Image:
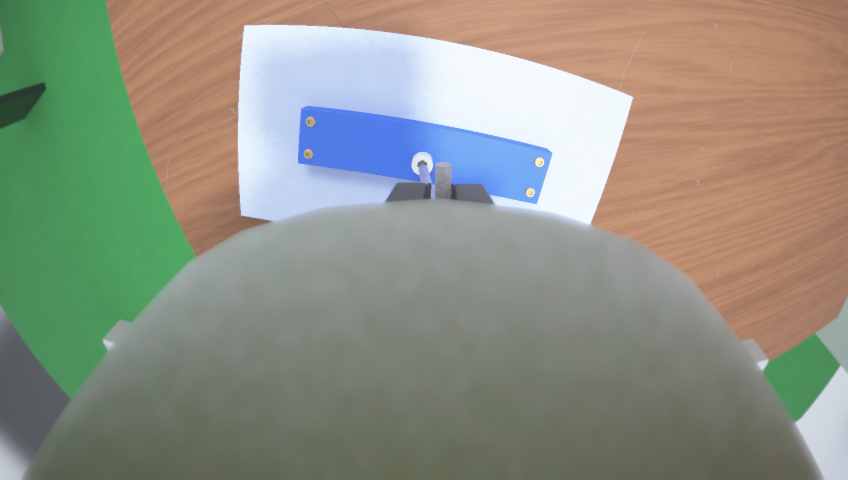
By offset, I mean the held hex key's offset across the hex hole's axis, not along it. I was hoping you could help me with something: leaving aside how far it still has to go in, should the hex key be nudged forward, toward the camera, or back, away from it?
back
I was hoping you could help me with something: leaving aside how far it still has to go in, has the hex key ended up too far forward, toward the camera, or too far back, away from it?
forward
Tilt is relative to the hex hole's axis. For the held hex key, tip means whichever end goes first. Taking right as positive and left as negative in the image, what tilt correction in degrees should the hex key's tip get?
6°
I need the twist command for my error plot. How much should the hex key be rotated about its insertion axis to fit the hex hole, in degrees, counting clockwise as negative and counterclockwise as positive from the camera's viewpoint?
-10°
